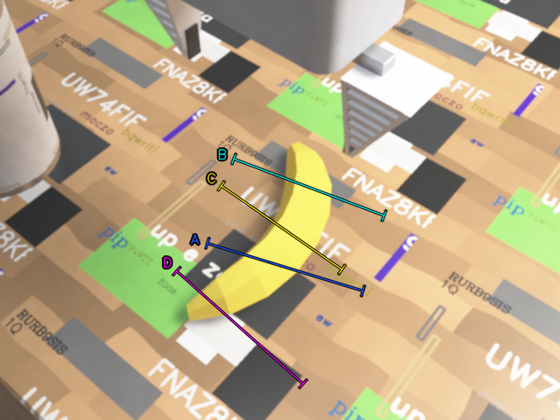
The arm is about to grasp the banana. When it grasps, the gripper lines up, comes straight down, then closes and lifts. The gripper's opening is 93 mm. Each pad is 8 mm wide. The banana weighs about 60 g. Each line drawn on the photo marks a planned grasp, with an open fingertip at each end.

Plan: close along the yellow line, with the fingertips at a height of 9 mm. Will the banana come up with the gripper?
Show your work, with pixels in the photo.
Open fingertips: (221, 185) and (341, 269)
Way in: clear.
The fingers overlap it by 16 mm from their tips.
Width at the pads: 31 mm
Once gripped, the pads press on it about 15° from head-on.
Weight: about 60 g
Center of mass: (282, 230), 7 mm horizontally from the middle of where it's gripped
The pads can hold that.
Answer: Yes.
